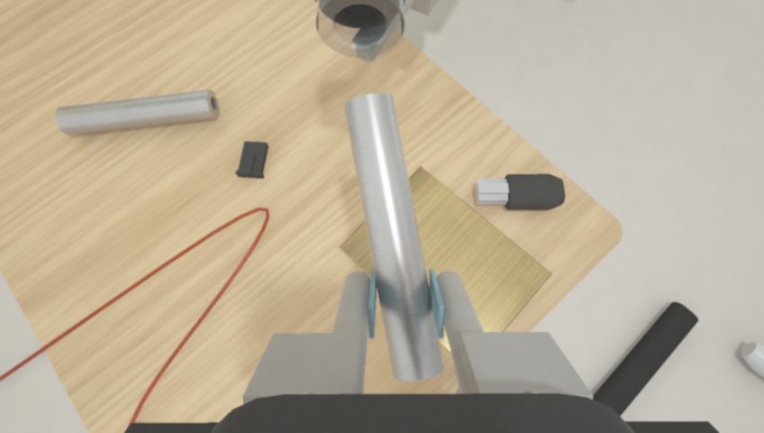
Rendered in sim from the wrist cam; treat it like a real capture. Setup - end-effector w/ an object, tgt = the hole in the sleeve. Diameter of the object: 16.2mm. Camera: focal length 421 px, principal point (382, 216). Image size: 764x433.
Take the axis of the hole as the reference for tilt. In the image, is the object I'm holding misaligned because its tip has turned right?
No

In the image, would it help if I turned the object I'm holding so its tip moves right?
Yes

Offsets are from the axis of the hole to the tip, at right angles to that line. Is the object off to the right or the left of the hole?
It's off to the right.

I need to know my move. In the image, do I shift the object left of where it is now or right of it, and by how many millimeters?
Left of it, 2.3 mm

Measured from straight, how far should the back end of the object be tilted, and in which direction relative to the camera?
16°, toward the camera

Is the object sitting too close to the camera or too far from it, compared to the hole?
Too far

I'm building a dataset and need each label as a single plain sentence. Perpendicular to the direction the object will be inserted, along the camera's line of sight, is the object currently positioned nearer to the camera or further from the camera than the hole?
It is positioned further from the camera.

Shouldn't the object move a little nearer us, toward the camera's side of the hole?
Yes
